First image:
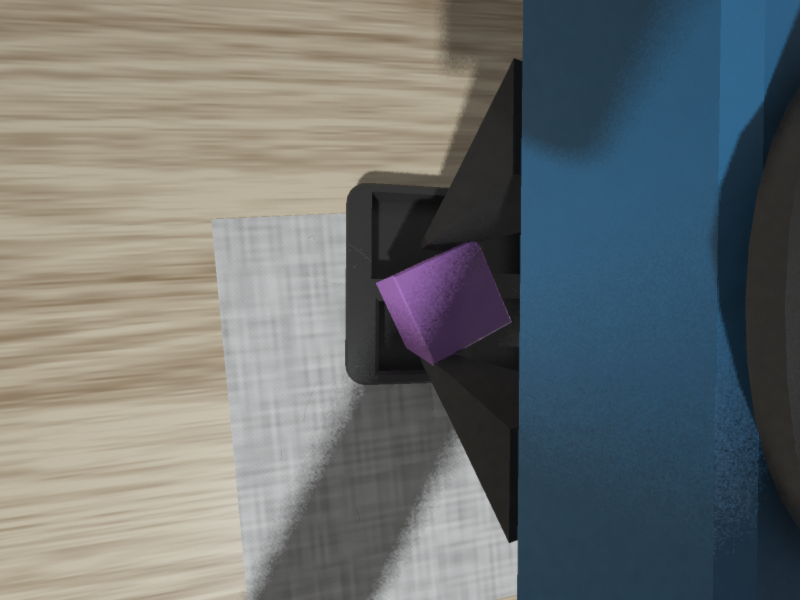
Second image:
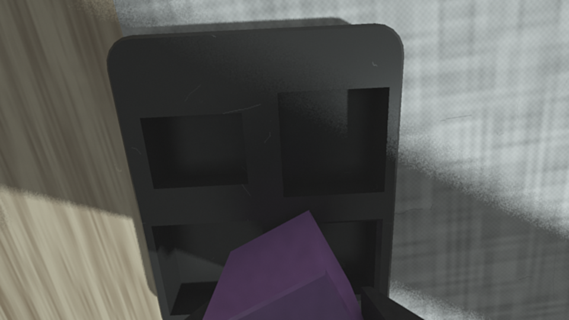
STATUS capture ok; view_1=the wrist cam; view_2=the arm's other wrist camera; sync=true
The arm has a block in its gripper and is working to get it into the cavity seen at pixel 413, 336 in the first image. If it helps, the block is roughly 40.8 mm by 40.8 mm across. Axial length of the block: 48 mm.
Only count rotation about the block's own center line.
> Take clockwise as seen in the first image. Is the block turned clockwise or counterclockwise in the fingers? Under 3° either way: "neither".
Counterclockwise
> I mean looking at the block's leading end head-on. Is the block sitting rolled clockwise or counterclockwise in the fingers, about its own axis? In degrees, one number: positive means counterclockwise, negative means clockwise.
-25.9
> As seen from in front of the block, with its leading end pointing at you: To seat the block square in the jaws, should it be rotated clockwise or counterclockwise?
Counterclockwise
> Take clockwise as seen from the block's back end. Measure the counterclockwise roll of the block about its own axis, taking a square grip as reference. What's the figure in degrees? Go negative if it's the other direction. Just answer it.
25.9
